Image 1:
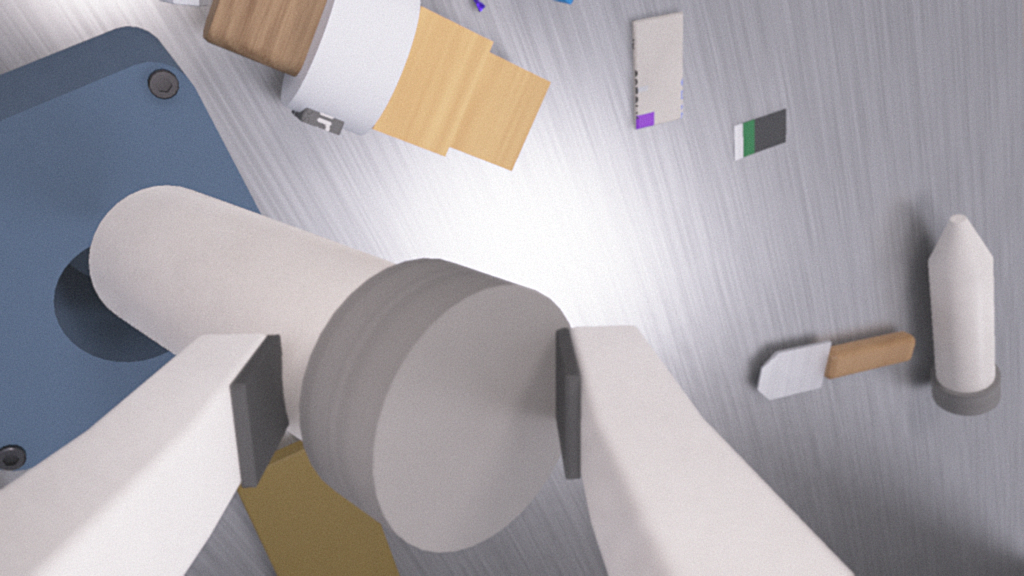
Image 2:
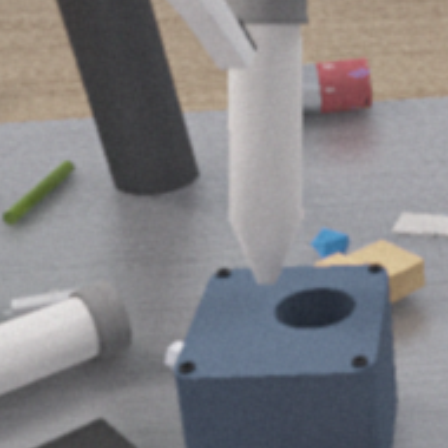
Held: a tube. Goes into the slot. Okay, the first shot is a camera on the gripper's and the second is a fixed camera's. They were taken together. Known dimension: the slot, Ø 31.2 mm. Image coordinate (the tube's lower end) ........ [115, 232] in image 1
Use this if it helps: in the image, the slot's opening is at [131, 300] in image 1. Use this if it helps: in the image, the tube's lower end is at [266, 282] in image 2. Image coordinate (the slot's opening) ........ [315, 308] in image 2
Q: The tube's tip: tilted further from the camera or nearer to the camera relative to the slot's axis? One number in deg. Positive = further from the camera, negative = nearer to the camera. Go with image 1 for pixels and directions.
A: 4
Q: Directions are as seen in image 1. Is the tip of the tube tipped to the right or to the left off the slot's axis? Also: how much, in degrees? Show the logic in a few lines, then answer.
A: Tip at [115, 232]
50 mm back along its center line: [228, 289]
If it were straight, that would be at [135, 332]
The difference has a component of 100.2 px to the right
At about 6.47 px/mm, that's 100.2 / 6.47 = 15.5 mm
Its rear end leans asin(15.5 / 50) = 18° that way, so its tip points to the left
So: 18° left
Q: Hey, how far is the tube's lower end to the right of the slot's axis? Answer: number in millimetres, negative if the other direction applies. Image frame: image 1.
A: -0.5
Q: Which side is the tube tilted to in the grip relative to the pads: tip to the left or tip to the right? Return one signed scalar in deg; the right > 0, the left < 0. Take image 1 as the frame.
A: -43
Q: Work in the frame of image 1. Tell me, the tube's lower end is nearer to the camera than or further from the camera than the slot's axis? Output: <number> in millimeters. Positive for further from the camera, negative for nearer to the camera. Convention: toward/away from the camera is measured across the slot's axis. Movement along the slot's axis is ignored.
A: -19.7
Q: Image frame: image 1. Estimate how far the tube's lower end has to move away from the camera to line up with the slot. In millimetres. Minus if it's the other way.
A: 19.7
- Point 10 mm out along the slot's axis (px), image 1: [135, 318]
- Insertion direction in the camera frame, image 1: [-0.45, -0.38, 0.81]
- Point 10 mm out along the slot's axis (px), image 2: [312, 285]
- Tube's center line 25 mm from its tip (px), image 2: [266, 218]
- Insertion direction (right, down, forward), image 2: [0.03, 0.93, 0.36]
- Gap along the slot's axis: 8.3 mm
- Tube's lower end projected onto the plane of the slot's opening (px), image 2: [269, 301]
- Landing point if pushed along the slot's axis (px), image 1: [113, 219]
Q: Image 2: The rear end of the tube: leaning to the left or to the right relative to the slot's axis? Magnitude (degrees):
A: 5° right
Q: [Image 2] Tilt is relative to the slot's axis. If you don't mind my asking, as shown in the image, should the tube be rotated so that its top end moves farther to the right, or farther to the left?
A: Its top end should move 5° farther to the left.
